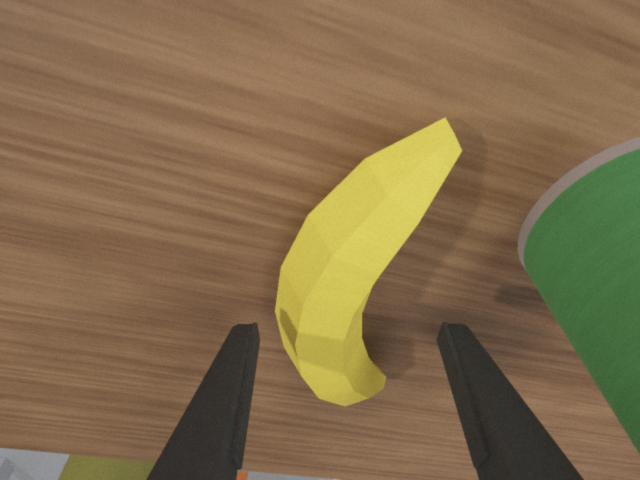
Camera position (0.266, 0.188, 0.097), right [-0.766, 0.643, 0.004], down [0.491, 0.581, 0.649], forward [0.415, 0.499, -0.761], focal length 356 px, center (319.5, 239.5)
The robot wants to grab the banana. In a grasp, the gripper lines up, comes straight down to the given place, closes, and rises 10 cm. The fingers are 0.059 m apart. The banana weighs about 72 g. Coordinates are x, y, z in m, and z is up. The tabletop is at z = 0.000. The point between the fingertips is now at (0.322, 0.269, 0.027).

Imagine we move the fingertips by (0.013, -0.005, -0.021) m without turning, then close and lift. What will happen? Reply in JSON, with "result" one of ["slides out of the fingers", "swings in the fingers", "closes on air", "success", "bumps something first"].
{"result": "success"}

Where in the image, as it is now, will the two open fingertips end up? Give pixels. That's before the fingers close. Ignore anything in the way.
(233, 290) and (388, 290)

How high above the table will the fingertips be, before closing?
0.006 m

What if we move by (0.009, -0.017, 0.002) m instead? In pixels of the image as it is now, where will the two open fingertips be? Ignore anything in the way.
(197, 322) and (387, 321)
